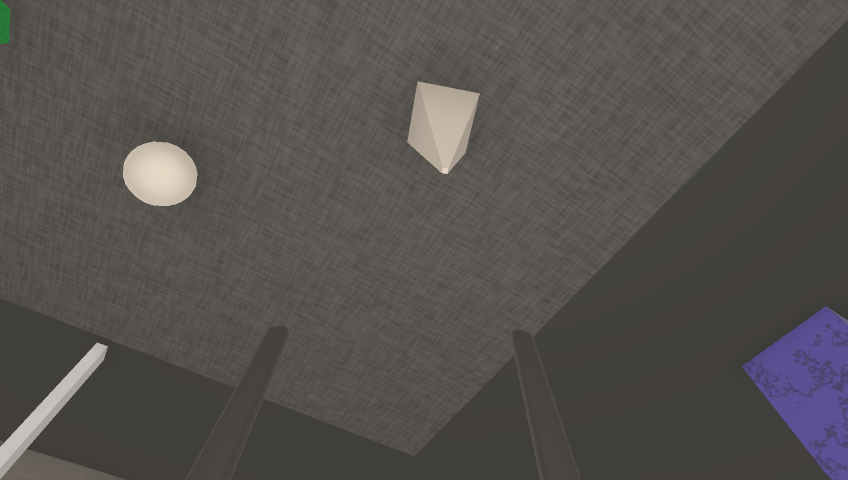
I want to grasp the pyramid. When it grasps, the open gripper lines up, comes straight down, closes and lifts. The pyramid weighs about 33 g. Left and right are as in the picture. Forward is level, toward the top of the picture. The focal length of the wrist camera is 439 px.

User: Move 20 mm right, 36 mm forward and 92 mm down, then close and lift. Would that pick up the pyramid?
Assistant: No
